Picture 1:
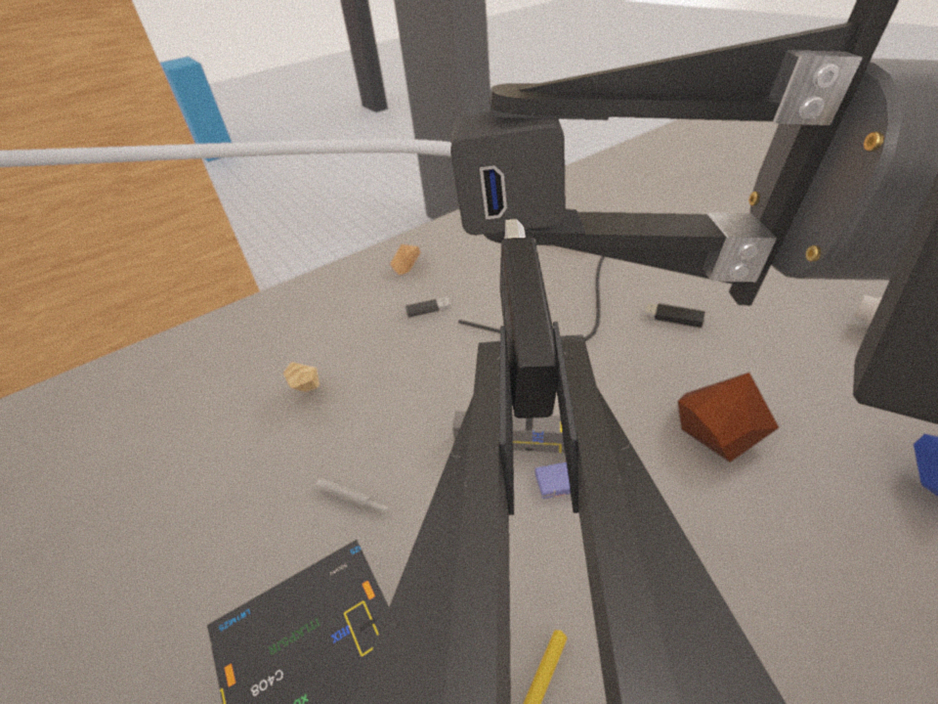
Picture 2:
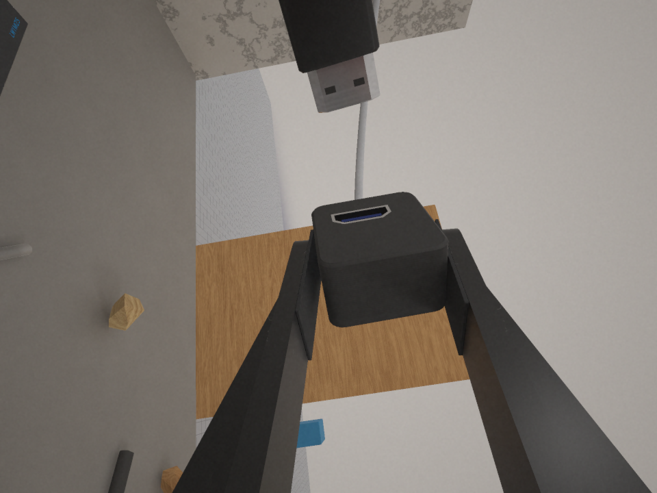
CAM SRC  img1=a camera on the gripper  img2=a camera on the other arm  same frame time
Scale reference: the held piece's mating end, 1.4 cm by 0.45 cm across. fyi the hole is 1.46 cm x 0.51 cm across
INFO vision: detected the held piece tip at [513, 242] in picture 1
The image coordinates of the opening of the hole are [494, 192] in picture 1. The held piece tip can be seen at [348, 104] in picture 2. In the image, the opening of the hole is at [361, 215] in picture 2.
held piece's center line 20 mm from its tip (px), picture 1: [521, 294]
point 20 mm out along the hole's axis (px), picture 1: [495, 223]
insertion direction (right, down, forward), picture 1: [0.02, -0.65, 0.76]
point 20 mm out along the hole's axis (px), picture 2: [353, 143]
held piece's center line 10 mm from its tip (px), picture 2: [337, 54]
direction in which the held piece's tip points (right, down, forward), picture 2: [0.26, 0.79, 0.55]
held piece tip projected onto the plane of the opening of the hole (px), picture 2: [361, 222]
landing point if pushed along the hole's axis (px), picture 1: [508, 193]
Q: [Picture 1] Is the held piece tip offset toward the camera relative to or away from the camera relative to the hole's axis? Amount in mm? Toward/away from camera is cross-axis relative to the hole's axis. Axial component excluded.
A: 0.7 mm away
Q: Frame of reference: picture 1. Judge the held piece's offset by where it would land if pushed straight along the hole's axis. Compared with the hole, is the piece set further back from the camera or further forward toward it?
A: Further back
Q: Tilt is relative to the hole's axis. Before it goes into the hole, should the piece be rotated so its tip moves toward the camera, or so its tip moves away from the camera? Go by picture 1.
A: It should be rotated so its tip moves away from the camera.
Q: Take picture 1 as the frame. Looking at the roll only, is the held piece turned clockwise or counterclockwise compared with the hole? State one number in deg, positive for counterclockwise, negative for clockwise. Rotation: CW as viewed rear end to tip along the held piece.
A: -7
